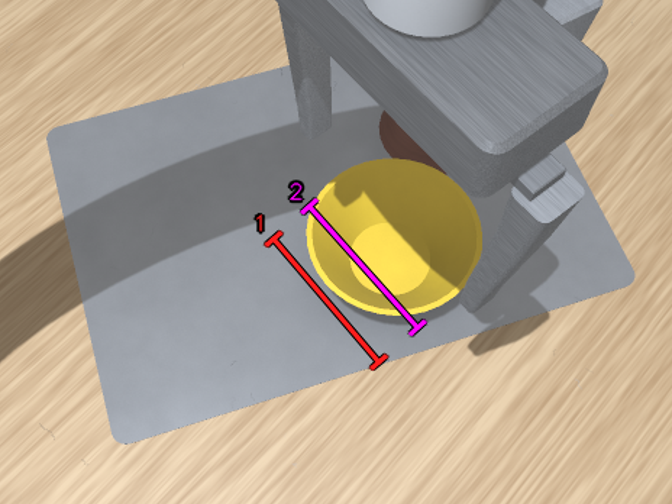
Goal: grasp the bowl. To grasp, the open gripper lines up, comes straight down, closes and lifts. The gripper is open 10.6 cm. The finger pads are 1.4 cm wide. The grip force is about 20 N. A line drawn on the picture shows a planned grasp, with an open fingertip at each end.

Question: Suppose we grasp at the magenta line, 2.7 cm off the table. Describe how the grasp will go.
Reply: It's held firmly, and lifts cleanly.
